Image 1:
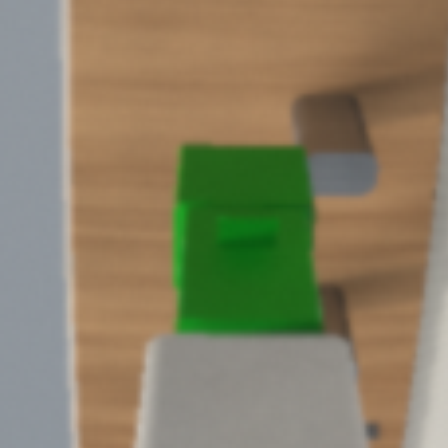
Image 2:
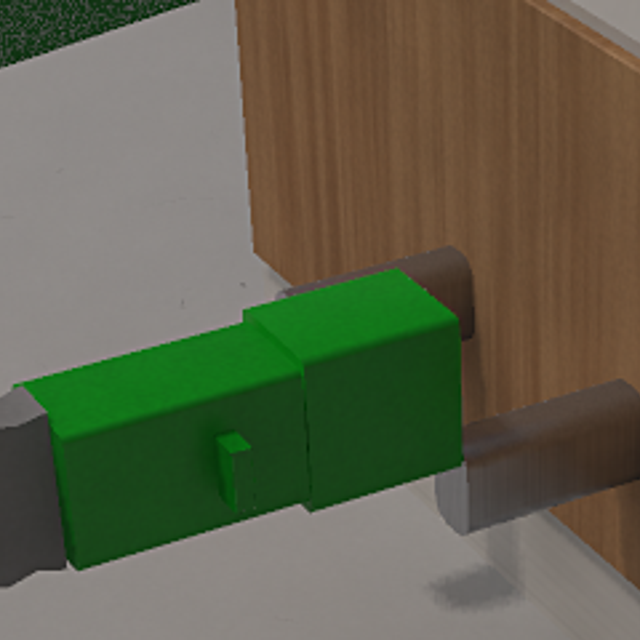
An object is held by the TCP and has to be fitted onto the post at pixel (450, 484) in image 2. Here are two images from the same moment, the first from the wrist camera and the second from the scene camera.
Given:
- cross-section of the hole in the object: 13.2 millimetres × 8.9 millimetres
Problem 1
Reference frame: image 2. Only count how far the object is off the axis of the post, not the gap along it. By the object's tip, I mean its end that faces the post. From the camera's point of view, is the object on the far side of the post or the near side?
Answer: The near side
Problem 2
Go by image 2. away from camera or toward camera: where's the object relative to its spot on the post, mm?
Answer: toward camera, 7 mm
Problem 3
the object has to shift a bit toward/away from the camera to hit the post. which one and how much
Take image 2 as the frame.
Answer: away, 7 mm
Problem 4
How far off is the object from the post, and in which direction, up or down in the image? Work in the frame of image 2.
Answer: 14 mm up
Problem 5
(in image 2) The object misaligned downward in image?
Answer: No
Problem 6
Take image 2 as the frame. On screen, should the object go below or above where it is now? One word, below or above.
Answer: below
